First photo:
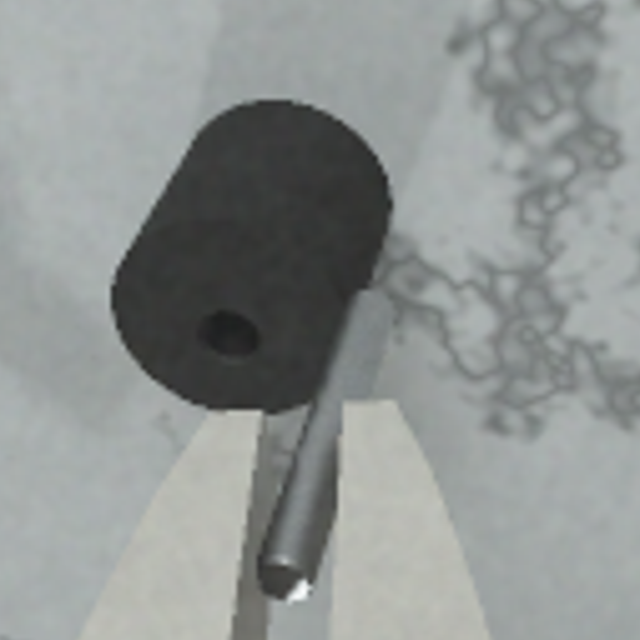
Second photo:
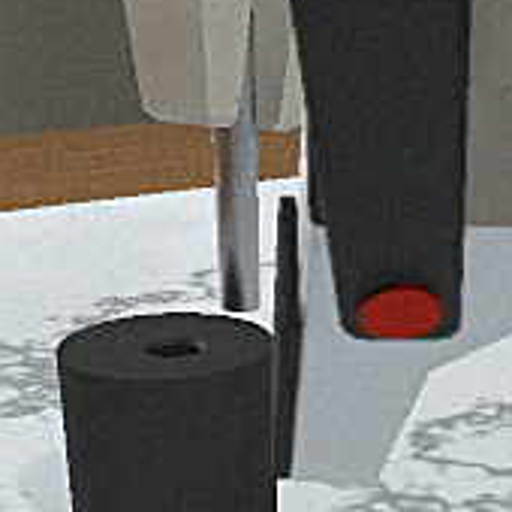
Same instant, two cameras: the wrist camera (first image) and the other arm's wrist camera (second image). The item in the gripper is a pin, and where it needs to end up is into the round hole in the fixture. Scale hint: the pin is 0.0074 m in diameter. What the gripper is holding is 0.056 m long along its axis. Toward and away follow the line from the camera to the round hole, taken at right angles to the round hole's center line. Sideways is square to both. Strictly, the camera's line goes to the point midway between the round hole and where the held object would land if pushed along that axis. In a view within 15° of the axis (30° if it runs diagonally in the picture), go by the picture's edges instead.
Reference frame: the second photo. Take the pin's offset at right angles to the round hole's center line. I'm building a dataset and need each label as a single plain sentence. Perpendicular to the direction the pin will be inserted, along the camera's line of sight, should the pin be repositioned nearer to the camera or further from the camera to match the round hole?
It should be repositioned nearer to the camera.
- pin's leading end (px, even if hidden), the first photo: [371, 309]
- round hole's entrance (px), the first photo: [229, 338]
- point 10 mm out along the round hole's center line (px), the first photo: [211, 378]
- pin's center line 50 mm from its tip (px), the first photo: [293, 548]
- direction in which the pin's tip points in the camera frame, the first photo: [0.13, -0.61, 0.78]
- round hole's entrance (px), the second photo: [175, 347]
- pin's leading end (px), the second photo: [240, 308]
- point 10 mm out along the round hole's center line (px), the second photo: [171, 287]
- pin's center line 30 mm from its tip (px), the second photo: [234, 134]
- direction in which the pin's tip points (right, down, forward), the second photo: [0.03, 0.89, 0.45]
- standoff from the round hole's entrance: 0.2 mm
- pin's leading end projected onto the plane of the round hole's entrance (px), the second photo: [240, 309]
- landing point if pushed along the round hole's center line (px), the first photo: [371, 308]

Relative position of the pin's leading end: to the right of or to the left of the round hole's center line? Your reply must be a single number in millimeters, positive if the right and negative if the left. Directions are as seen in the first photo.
17.9

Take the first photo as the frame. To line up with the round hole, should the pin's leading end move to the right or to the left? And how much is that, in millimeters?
left, 17.9 mm
